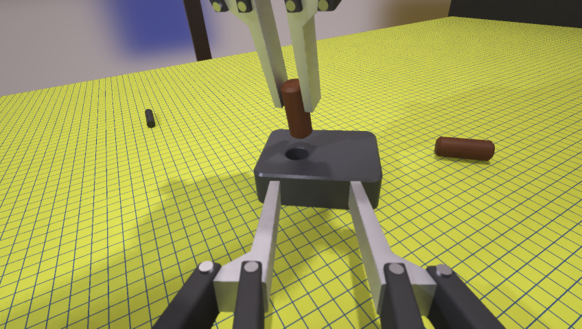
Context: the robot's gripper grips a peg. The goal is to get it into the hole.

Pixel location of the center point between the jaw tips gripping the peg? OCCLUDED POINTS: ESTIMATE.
(297, 102)
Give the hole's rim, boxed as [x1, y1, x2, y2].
[285, 147, 308, 159]
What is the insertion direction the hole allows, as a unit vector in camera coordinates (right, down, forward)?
[0.06, 0.83, 0.56]
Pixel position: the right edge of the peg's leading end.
(309, 132)
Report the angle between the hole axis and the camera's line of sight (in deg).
58
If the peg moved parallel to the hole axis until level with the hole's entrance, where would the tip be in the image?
(302, 147)
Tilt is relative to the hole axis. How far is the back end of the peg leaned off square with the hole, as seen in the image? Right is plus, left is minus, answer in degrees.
-6°
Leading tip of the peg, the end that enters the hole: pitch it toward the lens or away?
Toward the lens
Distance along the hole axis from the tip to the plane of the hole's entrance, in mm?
10.7 mm
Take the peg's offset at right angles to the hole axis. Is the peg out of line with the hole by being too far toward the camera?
No
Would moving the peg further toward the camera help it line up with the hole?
Yes
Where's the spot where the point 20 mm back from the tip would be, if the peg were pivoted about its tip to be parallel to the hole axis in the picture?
(300, 106)
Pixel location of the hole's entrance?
(297, 153)
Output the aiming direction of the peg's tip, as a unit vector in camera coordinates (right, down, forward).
[0.16, 0.73, 0.66]
